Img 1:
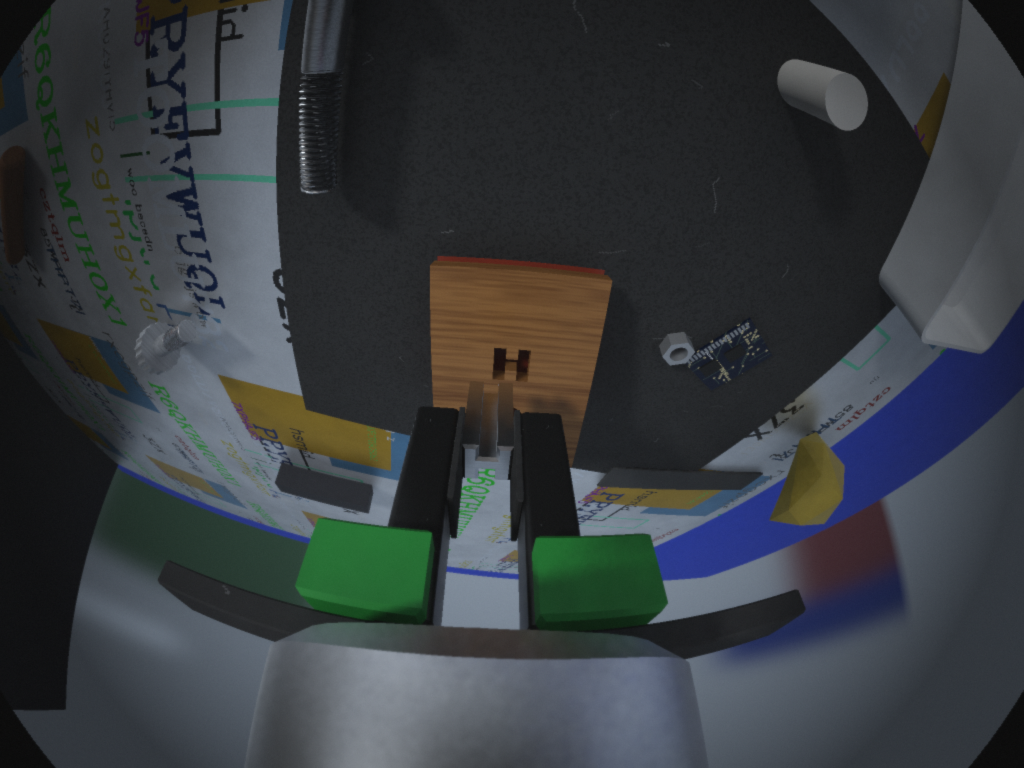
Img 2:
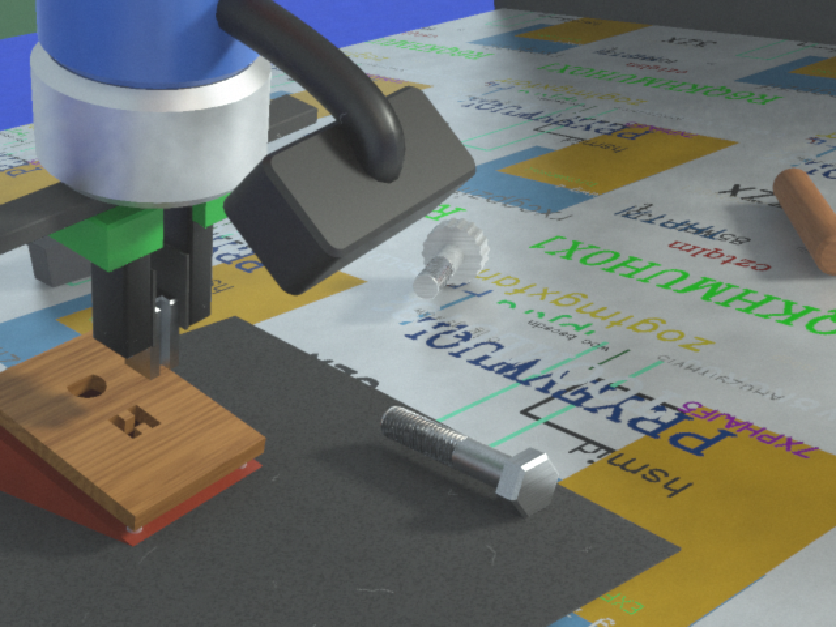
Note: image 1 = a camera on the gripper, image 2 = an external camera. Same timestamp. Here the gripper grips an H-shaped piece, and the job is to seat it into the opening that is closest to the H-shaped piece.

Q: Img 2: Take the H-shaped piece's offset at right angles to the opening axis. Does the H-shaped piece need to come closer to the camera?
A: Yes.
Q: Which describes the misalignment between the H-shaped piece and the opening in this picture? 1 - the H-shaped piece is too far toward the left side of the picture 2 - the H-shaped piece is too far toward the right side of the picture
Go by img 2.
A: 2
